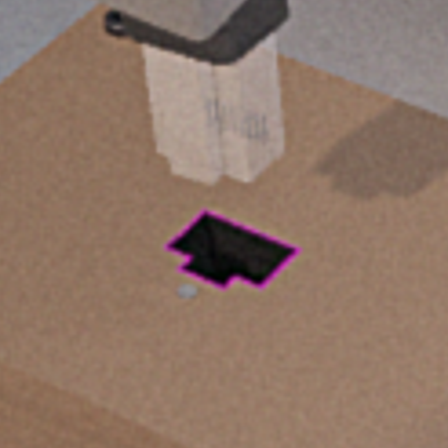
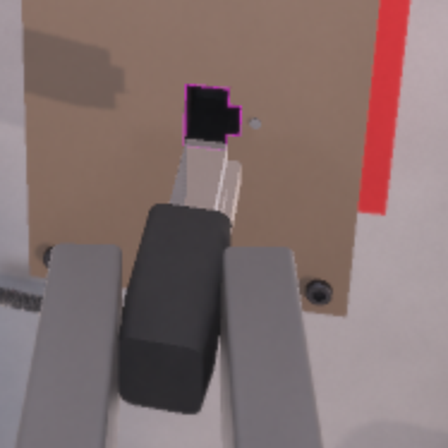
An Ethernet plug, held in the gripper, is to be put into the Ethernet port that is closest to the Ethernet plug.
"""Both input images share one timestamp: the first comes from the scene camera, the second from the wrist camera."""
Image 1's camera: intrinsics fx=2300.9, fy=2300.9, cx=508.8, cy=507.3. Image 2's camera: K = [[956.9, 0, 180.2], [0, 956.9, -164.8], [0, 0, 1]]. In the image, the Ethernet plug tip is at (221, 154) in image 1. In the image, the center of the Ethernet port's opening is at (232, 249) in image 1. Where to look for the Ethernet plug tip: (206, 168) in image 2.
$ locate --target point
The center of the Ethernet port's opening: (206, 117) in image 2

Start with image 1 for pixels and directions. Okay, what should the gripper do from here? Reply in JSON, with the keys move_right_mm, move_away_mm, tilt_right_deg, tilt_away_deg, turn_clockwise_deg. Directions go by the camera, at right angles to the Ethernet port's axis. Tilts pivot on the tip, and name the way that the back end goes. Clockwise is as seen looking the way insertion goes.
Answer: {"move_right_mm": 0.6, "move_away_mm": 1.7, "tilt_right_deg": 2, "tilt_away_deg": -5, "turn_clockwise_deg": 1}

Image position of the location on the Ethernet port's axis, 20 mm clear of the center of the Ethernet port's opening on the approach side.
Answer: (223, 100)

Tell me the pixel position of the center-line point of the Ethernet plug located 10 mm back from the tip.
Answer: (212, 71)

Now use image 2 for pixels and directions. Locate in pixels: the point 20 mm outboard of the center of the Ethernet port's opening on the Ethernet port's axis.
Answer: (191, 193)

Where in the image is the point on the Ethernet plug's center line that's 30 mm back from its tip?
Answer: (171, 327)

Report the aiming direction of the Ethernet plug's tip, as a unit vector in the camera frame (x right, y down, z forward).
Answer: [0.18, -0.39, 0.90]

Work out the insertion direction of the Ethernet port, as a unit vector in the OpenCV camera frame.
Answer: [0.14, -0.31, 0.94]

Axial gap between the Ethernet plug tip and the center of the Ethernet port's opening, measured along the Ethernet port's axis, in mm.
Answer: 14.4 mm

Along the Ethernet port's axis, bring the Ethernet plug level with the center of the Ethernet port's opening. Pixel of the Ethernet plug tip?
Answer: (216, 115)

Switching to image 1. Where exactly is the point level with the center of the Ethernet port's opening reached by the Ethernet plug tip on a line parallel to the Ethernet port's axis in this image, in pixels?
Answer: (227, 259)
